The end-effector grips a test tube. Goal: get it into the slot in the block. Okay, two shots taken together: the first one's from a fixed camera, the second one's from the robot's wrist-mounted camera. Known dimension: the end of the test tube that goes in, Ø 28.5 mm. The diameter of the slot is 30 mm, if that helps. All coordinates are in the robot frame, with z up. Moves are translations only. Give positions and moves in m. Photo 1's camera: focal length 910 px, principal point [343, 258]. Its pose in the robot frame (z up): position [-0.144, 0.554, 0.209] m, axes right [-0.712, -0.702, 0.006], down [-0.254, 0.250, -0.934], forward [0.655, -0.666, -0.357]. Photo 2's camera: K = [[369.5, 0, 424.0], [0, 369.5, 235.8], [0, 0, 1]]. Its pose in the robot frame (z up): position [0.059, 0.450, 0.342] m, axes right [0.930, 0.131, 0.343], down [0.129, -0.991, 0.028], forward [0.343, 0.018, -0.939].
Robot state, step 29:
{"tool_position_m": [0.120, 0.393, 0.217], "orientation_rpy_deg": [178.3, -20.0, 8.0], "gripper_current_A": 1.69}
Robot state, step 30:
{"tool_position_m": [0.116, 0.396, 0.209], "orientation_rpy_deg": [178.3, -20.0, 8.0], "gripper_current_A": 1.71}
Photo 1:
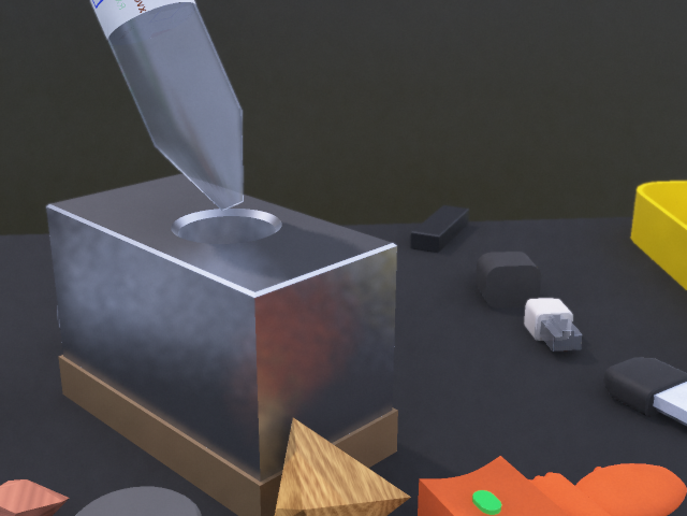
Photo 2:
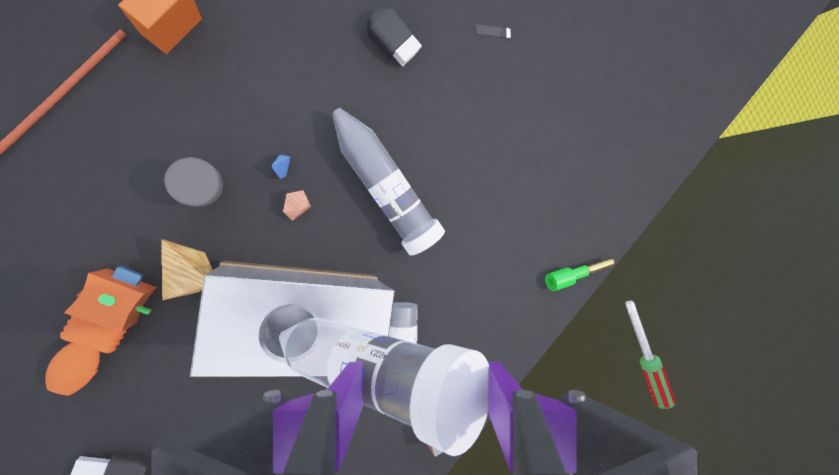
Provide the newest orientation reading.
[178.3, -20.0, 8.0]
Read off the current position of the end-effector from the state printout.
[0.116, 0.396, 0.209]
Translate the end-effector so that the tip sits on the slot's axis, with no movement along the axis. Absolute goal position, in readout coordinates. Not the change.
[0.119, 0.396, 0.209]
